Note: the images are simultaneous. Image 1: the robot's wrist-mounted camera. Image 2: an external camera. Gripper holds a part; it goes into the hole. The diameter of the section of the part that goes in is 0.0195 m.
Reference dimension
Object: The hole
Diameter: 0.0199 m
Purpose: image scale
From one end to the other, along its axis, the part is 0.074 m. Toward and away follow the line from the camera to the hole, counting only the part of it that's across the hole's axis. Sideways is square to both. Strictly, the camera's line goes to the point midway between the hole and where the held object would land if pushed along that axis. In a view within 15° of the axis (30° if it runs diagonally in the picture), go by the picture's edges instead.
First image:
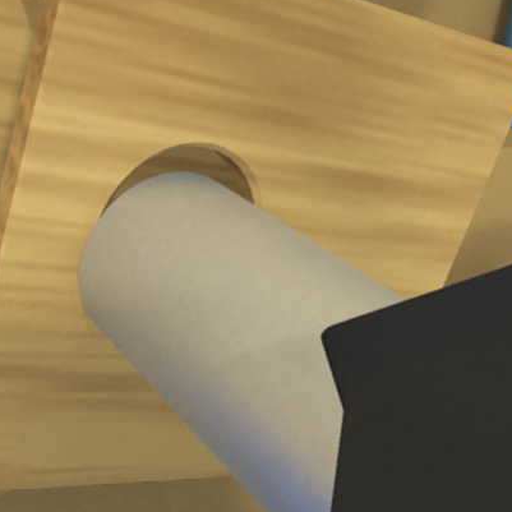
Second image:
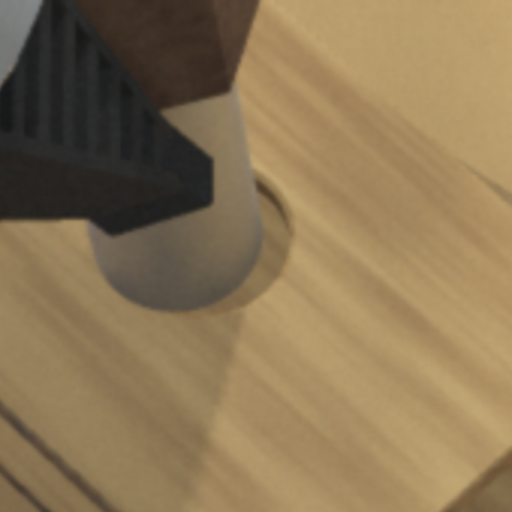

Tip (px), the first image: (163, 260)
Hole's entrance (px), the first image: (180, 240)
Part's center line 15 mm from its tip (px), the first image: (245, 328)
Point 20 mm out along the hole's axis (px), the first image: (304, 322)
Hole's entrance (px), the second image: (203, 236)
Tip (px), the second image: (177, 235)
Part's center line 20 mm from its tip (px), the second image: (157, 147)
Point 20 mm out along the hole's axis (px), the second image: (191, 144)
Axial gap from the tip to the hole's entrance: 0.6 mm
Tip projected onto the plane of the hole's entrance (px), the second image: (178, 238)
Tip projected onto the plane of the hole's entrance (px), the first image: (160, 258)

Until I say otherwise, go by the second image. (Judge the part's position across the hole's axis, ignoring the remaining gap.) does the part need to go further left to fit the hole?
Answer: no

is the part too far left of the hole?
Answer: yes

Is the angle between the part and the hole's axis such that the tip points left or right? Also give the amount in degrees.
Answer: 2 deg right

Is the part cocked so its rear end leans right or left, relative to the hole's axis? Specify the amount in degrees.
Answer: 2 deg left

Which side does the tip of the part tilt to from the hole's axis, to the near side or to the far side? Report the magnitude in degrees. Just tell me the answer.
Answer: 1 deg to the far side
